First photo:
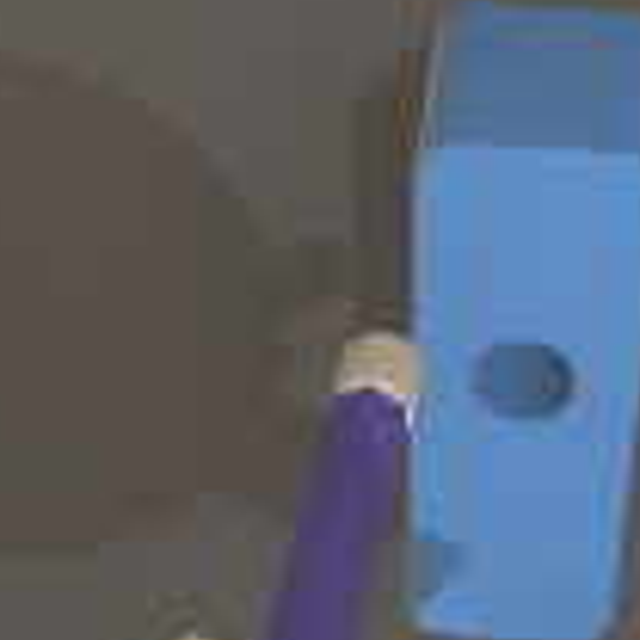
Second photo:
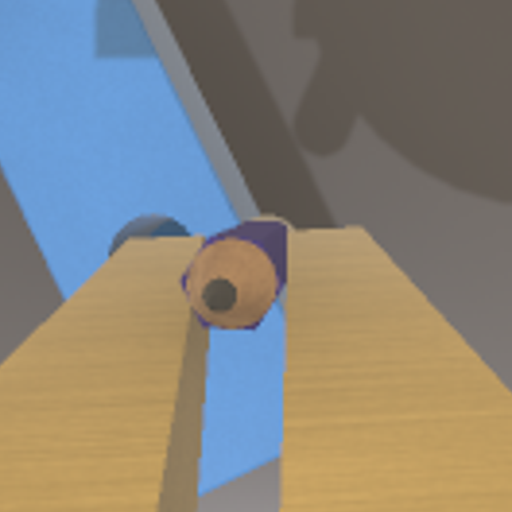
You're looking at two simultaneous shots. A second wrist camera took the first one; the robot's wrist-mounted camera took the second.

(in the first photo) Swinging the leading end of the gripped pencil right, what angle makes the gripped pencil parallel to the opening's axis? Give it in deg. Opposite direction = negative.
-3
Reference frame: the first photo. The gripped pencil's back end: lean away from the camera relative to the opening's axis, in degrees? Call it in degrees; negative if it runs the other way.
-4
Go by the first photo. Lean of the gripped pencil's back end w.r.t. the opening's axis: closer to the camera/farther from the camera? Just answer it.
Closer
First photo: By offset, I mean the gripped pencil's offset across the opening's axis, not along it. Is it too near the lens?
Yes
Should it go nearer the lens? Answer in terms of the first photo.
No
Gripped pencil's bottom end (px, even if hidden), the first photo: [384, 359]
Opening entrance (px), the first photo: [523, 381]
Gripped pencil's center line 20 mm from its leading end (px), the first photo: [352, 483]
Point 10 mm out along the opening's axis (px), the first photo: [518, 444]
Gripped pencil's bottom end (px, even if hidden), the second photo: [268, 248]
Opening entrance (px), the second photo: [152, 258]
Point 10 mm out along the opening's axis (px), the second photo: [138, 259]
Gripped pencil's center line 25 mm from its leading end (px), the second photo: [259, 256]
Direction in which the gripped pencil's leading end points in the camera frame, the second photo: [-0.05, 0.04, 1.00]
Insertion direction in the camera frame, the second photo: [0.03, 0.07, 1.00]
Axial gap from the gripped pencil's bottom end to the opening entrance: 4.6 mm
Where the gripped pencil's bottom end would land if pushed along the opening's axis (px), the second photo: [272, 248]
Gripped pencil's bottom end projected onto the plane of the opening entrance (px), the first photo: [388, 331]
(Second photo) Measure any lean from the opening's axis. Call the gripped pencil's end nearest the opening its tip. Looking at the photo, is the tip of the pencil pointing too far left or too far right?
It's pointing too far left.
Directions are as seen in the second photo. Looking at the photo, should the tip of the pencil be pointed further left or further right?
It should be pointed further right.
